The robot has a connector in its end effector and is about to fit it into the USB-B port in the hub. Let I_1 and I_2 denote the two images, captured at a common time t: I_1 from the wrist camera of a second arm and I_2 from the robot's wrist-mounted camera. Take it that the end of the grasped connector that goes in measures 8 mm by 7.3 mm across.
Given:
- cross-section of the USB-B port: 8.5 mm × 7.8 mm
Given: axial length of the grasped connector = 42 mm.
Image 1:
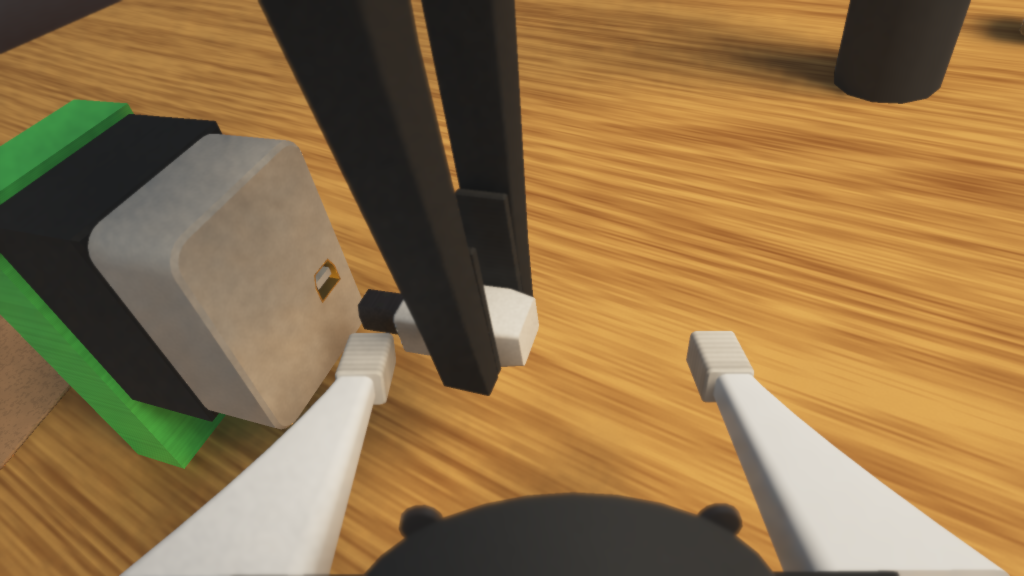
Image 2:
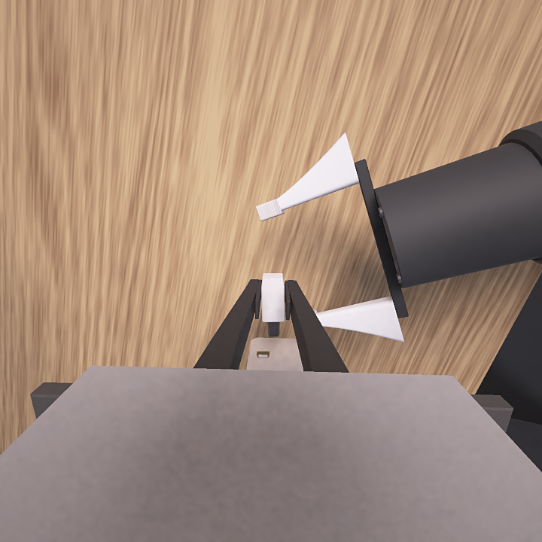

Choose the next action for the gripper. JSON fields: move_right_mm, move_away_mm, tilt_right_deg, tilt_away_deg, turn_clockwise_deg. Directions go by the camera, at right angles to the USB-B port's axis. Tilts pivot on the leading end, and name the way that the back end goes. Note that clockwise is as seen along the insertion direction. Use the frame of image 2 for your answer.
{"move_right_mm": -7.1, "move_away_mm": 0.4, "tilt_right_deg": 2, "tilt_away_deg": 0, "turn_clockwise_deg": 0}
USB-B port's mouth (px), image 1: [326, 279]
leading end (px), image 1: [366, 307]
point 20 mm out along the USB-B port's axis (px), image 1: [393, 290]
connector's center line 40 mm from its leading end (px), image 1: [521, 330]
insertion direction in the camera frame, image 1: [-0.93, -0.15, 0.33]
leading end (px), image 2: [273, 334]
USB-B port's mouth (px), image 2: [263, 354]
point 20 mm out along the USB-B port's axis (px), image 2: [263, 328]
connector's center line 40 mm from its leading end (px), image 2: [272, 278]
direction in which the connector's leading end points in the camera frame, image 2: [0.02, 0.96, 0.29]
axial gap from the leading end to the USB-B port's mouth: 16.4 mm
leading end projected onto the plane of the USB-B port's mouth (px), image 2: [273, 355]
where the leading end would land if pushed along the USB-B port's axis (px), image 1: [311, 296]

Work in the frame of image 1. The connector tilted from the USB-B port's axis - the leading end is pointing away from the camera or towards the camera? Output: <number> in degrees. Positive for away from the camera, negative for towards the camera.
-1.6
